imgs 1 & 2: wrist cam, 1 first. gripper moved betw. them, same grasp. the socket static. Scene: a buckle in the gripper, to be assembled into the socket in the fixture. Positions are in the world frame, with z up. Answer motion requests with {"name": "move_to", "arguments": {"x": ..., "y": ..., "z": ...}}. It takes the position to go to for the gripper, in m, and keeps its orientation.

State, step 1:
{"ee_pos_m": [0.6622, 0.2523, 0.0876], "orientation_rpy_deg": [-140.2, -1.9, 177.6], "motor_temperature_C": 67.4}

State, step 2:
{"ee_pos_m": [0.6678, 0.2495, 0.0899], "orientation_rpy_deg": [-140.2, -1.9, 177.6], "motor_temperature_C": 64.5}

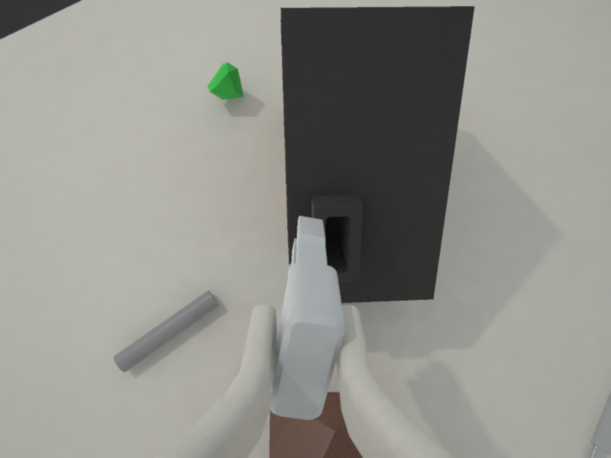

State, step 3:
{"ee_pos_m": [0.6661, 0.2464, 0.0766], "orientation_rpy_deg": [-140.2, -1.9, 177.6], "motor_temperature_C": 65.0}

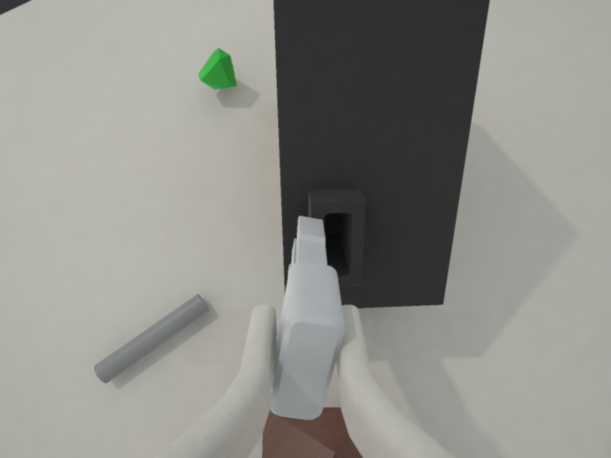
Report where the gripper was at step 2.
[0.6678, 0.2495, 0.0899]
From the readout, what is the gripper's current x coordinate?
0.6661 m
